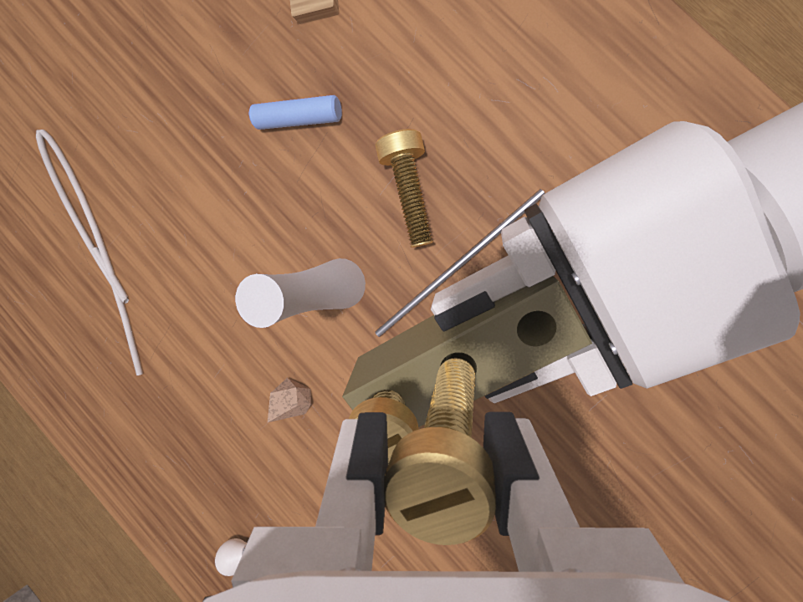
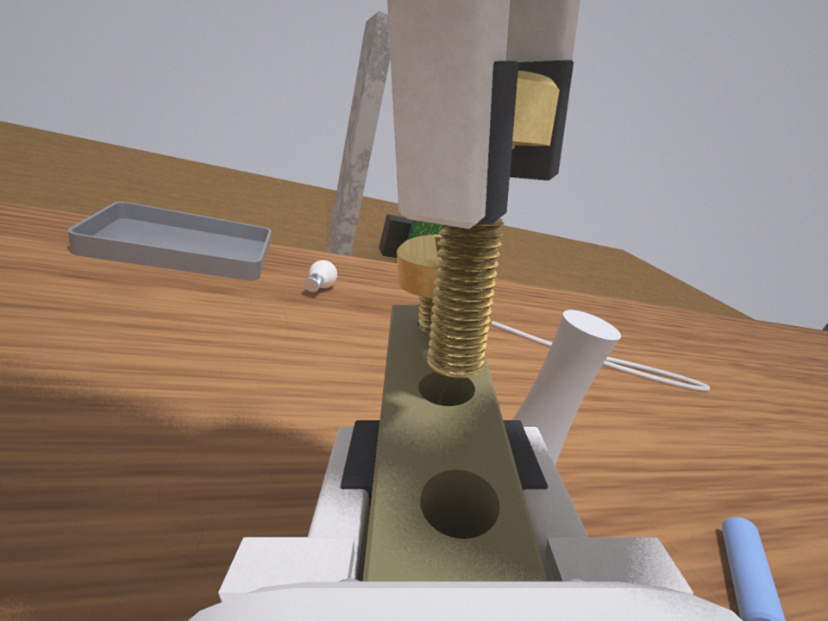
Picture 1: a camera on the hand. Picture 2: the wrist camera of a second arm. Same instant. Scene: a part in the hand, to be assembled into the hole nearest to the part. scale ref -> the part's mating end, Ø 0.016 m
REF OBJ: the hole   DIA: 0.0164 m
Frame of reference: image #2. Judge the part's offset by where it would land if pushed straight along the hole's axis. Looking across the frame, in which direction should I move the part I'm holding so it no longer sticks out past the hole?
To the left.
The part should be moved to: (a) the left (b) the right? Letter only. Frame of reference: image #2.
a
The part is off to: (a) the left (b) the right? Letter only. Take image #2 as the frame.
b
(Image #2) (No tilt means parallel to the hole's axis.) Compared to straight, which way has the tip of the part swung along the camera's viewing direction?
Toward the camera
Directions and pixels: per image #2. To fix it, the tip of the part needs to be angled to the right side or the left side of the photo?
It needs to be angled to the right side.
